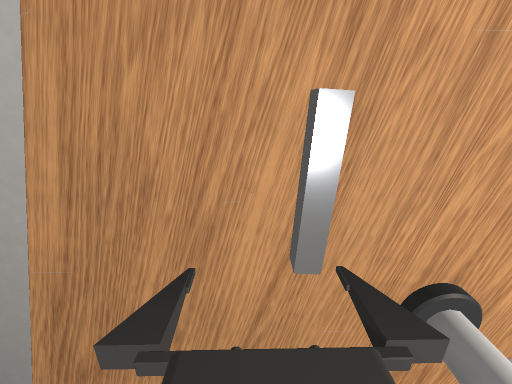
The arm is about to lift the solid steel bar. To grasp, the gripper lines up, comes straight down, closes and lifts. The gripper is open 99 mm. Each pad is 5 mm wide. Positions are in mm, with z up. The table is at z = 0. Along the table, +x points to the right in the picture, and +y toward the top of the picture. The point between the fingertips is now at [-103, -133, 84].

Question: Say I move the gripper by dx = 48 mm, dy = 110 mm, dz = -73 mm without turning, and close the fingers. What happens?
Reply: It swings in the fingers, since they grip too far from its center of mass.

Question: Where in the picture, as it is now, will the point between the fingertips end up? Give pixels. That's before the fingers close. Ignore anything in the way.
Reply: [320, 102]

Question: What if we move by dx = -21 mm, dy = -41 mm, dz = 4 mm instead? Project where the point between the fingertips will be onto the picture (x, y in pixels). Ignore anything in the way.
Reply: [237, 319]

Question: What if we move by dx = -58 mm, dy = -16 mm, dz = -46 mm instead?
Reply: [198, 251]

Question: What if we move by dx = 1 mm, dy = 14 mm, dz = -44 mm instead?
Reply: [264, 222]

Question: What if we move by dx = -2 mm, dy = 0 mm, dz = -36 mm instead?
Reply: [261, 241]

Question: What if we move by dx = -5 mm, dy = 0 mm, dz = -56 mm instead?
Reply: [256, 230]

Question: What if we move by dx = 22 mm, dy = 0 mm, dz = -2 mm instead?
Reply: [296, 267]

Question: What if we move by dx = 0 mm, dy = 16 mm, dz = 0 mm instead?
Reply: [266, 250]

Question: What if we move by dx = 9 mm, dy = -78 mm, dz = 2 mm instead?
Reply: [275, 350]
